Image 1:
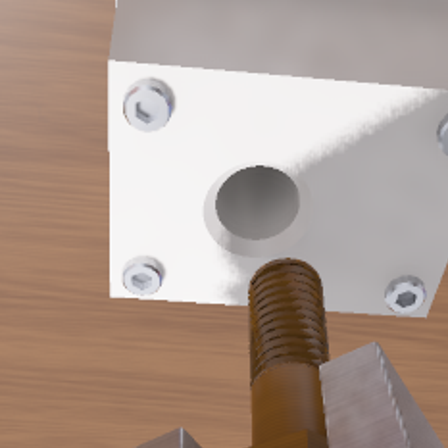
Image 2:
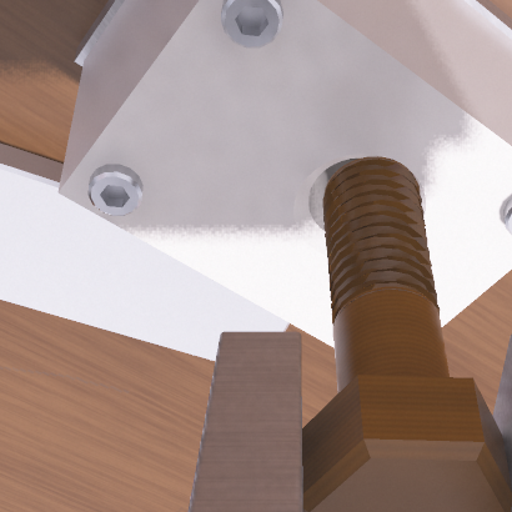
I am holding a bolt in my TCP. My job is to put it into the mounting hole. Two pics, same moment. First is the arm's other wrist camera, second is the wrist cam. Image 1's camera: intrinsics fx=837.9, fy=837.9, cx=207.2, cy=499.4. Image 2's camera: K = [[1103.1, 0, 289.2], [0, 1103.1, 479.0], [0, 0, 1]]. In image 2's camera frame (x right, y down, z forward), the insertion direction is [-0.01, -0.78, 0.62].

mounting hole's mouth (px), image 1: [258, 211]
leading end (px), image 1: [285, 286]
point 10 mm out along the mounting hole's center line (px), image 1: [260, 251]
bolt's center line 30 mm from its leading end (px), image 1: [293, 428]
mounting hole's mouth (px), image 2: [359, 210]
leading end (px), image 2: [370, 195]
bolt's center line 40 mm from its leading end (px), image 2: [400, 447]
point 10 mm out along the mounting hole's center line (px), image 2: [363, 260]
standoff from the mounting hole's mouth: 8.6 mm
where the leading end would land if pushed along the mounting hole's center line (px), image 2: [367, 152]
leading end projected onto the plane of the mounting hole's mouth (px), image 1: [282, 252]
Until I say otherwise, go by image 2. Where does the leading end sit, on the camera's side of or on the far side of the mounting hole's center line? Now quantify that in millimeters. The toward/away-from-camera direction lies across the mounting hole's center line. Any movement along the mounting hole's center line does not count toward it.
camera's side, 8.8 mm
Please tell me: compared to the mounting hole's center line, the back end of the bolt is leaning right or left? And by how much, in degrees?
right, 1 deg
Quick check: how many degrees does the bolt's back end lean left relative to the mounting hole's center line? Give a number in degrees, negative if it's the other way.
-1
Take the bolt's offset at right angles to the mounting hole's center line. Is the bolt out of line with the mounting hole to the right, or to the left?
right
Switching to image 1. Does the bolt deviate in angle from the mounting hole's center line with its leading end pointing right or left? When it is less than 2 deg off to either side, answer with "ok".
ok
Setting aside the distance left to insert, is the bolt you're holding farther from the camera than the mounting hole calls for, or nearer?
Farther
